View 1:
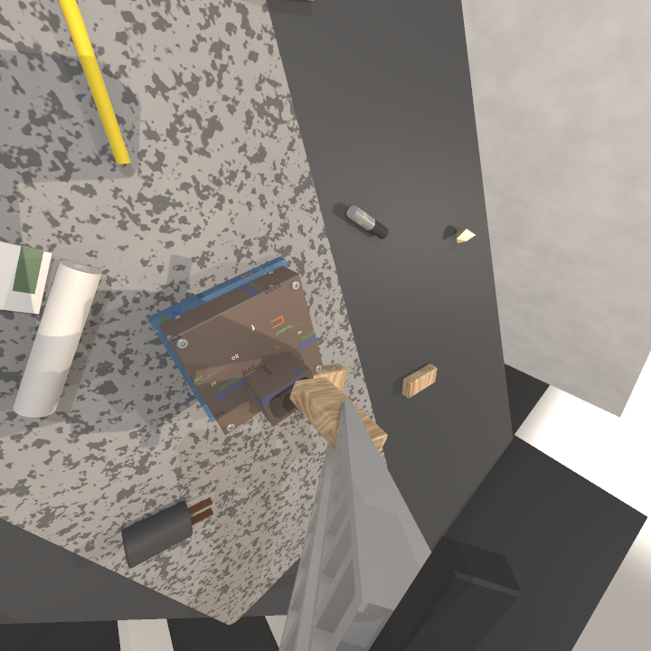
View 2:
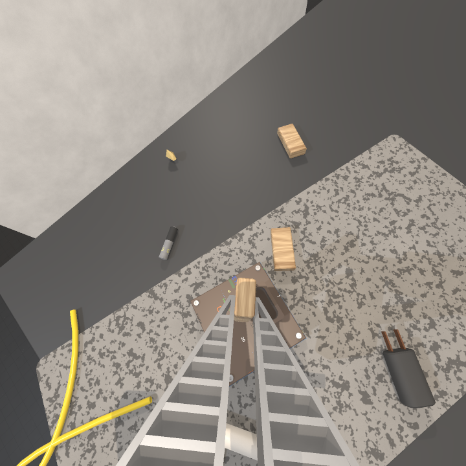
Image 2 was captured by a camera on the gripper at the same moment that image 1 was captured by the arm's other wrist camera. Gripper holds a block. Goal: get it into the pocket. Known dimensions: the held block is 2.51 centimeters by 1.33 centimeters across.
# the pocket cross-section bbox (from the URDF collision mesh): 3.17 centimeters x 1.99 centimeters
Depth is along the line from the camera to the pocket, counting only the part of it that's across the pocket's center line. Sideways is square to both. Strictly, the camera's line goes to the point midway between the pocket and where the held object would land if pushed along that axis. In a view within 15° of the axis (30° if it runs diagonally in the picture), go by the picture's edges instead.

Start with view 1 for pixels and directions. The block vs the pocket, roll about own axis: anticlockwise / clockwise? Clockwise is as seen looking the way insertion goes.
clockwise
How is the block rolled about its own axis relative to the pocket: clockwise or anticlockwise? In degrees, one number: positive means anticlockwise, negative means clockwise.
-33
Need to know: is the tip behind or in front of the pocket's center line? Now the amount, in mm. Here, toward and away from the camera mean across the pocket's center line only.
13 mm in front
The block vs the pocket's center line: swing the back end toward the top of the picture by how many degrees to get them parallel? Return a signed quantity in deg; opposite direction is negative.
2
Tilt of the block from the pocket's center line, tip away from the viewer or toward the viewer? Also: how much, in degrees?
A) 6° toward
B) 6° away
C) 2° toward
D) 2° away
A
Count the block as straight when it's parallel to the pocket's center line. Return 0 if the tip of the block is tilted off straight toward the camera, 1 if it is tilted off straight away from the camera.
0
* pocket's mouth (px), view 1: (291, 397)
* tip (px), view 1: (308, 387)
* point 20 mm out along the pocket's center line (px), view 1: (308, 415)
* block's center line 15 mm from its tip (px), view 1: (323, 402)
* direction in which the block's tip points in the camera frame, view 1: [-0.61, -0.45, 0.66]
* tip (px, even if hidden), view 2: (242, 306)
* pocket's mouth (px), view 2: (261, 305)
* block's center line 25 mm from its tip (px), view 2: (243, 302)
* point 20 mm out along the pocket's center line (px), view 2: (262, 303)
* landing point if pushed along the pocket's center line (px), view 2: (243, 307)
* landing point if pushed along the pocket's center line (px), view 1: (294, 374)
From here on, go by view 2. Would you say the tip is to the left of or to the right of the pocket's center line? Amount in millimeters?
18 mm left
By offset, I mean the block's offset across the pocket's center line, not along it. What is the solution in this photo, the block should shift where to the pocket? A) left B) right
B
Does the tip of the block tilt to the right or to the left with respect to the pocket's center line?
left
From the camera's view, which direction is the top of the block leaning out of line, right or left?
Right
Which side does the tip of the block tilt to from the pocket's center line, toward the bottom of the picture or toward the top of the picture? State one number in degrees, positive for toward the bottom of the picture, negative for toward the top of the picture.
3
